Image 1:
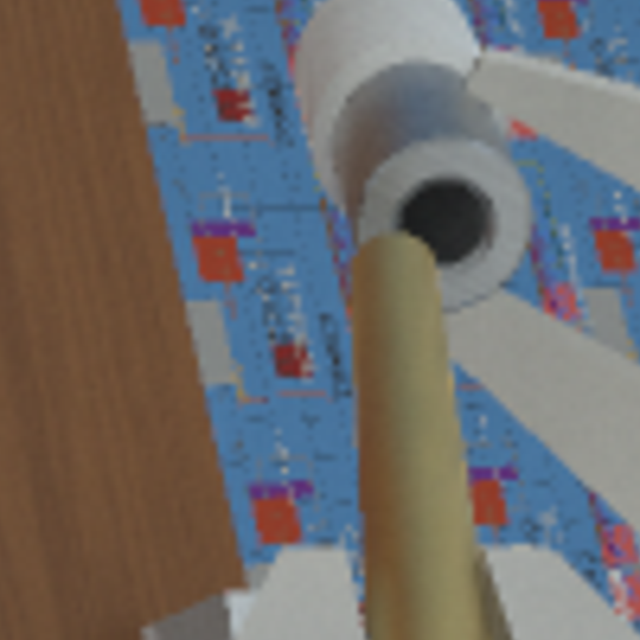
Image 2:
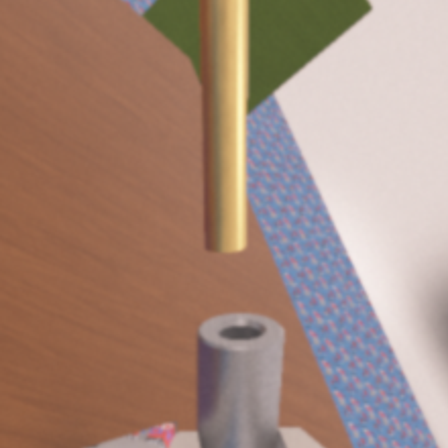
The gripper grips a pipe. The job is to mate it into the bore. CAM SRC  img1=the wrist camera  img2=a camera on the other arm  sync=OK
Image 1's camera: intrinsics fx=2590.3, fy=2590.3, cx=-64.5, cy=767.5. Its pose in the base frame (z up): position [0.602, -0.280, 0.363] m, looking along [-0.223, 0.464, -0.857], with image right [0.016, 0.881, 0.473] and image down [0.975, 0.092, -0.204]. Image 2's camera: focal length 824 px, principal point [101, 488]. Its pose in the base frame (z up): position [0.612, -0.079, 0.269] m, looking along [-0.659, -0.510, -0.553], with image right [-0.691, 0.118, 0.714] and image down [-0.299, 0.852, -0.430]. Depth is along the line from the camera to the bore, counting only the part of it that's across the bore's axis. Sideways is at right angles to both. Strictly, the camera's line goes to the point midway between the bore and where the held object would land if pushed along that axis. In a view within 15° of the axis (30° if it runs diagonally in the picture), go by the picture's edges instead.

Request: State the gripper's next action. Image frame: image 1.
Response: Swing the pipe's back end 3 degrees right, pivoting on its tip. Move the pipe 4.4 mm right and 1.8 mm to the far side. Then guide it straight in.
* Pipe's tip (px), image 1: [392, 275]
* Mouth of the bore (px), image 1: [443, 227]
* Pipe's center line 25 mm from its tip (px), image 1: [404, 400]
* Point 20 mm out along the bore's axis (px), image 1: [475, 316]
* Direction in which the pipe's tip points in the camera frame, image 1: [0.12, -0.47, 0.87]
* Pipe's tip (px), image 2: [225, 246]
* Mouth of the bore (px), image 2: [240, 329]
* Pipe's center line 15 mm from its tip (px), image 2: [224, 139]
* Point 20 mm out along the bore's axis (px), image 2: [245, 195]
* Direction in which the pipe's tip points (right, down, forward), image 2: [0.08, 0.85, 0.52]
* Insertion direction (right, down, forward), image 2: [0.06, 0.82, 0.57]
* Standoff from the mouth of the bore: 11.5 mm
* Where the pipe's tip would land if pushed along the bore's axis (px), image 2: [223, 319]
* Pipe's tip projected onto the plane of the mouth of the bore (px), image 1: [378, 226]

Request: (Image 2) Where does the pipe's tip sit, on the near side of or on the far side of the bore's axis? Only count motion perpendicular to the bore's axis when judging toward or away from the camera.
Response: Far side

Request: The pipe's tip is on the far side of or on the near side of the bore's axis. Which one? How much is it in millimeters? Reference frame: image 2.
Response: 4.0 mm to the far side

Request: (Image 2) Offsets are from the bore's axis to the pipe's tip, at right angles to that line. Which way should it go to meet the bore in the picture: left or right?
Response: Right

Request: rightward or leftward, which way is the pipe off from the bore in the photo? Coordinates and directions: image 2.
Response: leftward
